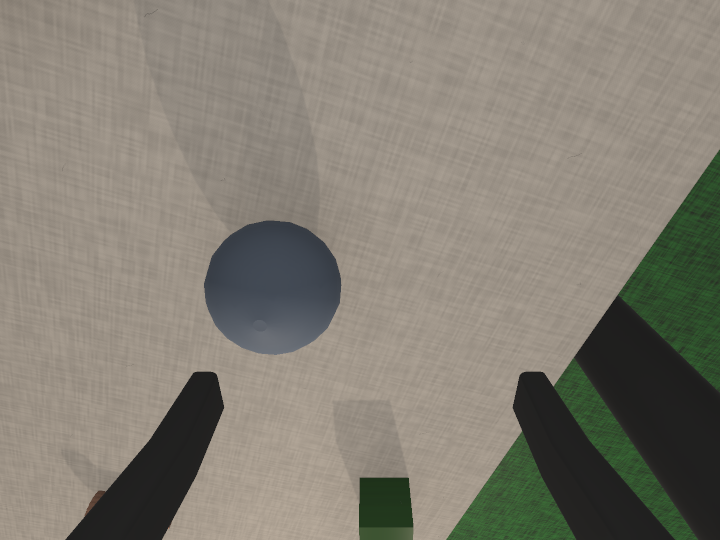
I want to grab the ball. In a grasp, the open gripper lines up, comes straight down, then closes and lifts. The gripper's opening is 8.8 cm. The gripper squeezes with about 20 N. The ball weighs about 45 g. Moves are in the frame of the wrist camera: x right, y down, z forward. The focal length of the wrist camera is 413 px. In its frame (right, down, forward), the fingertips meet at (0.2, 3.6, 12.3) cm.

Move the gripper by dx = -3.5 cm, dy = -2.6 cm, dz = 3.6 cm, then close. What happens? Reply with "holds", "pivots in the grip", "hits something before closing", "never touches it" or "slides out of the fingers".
holds
